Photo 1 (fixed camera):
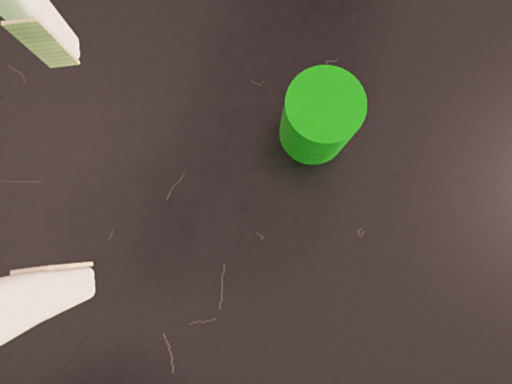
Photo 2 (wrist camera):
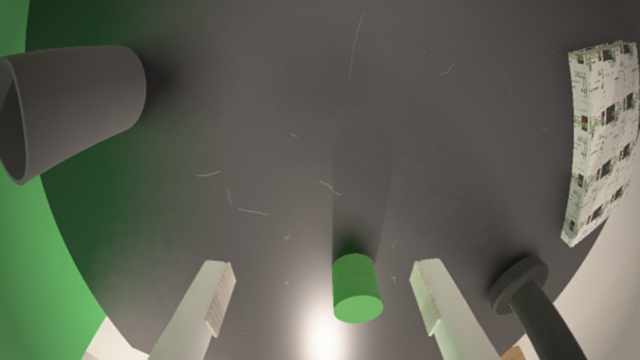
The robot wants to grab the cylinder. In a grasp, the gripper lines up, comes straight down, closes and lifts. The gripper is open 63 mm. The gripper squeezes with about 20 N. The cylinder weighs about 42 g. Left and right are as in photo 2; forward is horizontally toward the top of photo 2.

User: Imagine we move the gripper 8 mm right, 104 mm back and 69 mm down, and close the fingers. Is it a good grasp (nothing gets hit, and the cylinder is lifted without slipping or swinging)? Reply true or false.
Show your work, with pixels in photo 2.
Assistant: Open fingertips: [293, 299] and [369, 297]
Their height above the table: 24 mm
Way in: a finger hits the cylinder at [373, 318].
Answer: false

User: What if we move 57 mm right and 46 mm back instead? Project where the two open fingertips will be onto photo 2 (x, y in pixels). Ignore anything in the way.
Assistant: [376, 337] and [485, 316]

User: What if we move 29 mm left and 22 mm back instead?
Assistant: [184, 298] and [329, 310]
